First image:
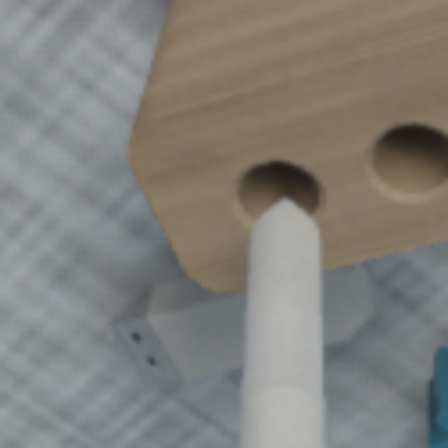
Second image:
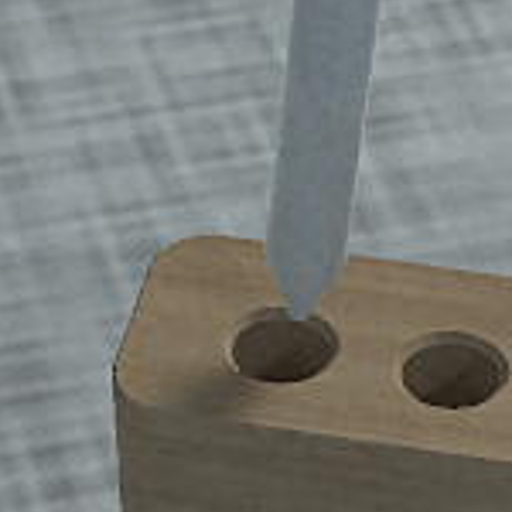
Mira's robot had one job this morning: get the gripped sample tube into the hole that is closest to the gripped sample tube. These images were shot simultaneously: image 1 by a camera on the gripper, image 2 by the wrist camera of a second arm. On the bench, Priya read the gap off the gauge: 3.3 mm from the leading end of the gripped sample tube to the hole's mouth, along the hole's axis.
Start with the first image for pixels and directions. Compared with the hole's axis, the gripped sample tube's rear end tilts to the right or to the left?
Right
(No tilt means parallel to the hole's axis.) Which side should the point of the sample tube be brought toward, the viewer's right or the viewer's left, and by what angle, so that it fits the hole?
The viewer's right, 3°
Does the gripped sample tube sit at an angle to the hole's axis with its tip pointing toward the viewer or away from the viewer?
Away
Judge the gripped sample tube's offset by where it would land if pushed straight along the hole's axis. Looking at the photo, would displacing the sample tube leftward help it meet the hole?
Yes
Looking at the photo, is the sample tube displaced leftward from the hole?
No
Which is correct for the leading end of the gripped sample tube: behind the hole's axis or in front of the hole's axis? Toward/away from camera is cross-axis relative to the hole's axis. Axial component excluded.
In front
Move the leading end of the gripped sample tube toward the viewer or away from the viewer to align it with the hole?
Away
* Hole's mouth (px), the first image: [278, 199]
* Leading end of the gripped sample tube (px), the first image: [285, 206]
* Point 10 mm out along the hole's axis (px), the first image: [271, 249]
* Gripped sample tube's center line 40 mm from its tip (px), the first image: [282, 416]
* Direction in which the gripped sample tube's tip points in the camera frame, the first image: [-0.01, -0.59, 0.81]
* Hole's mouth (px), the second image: [281, 344]
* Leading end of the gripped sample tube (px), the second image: [298, 314]
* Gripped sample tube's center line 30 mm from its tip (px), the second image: [331, 47]
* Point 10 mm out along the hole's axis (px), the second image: [280, 263]
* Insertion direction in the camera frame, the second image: [-0.05, 0.61, 0.79]
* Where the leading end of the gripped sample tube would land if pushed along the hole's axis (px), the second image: [298, 340]
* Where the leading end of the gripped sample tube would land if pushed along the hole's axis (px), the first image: [287, 190]
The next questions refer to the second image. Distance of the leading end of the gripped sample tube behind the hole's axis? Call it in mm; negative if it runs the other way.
1
